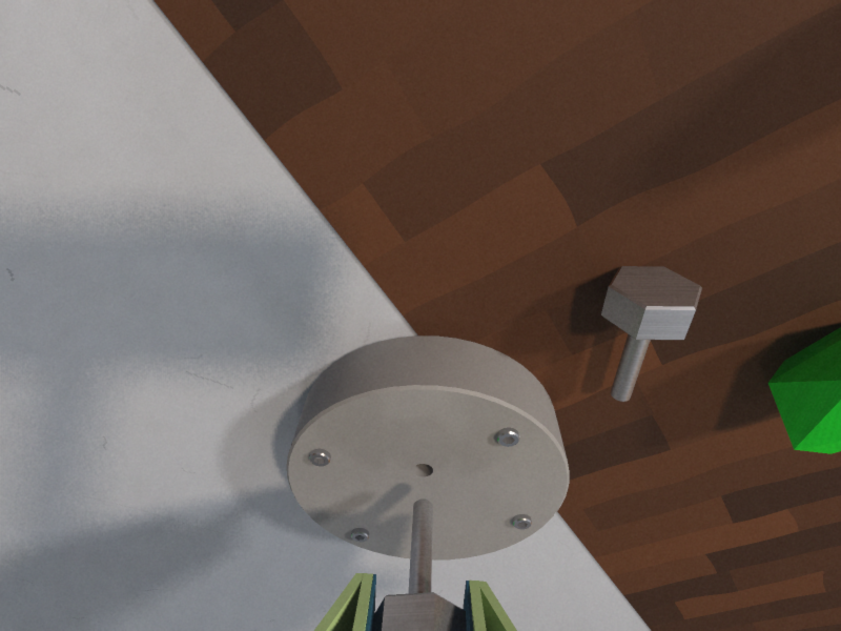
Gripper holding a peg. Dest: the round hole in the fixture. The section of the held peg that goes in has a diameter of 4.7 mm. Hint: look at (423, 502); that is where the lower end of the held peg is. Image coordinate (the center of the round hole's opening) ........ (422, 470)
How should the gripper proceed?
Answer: It's lined up and straight, so push it straight in.
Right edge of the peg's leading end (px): (430, 503)
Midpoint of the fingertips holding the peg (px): (419, 605)
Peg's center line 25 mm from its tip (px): (418, 617)
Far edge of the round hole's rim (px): (422, 476)
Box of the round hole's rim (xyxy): [412, 463, 433, 476]
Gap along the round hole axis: 9.4 mm
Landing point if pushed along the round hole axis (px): (424, 469)
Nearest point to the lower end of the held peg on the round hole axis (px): (421, 503)
